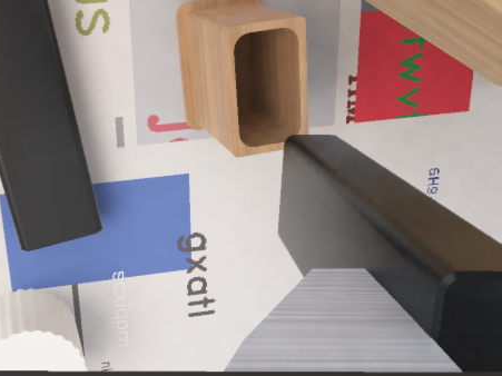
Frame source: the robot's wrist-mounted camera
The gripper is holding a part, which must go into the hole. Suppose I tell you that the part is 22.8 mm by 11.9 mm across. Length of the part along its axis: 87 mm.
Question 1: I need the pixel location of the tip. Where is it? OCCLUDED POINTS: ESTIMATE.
(308, 188)
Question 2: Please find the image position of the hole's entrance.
(268, 89)
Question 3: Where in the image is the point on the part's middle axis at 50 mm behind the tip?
(378, 263)
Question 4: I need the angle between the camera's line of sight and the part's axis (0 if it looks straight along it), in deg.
18 degrees
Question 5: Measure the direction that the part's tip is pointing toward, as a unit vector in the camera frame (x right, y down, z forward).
[-0.01, -0.32, 0.95]
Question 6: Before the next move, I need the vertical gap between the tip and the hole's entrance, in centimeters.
2.26 cm
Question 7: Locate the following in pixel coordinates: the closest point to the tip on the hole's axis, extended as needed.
(306, 110)
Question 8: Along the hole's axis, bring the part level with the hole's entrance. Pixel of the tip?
(271, 159)
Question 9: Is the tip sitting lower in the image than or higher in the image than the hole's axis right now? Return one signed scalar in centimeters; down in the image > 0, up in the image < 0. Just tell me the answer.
1.66
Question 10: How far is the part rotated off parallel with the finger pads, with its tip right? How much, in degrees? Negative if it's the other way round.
1
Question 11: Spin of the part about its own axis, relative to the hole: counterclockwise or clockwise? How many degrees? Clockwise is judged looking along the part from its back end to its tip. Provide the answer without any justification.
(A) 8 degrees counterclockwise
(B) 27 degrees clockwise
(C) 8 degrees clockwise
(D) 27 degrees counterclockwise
C
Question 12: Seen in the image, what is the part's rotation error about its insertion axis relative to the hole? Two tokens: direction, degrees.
clockwise 8
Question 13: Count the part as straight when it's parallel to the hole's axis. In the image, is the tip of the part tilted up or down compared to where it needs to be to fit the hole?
down
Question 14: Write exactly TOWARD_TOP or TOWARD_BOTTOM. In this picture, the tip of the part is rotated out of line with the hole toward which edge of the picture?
TOWARD_BOTTOM
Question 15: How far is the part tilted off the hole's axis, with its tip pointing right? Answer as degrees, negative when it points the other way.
11
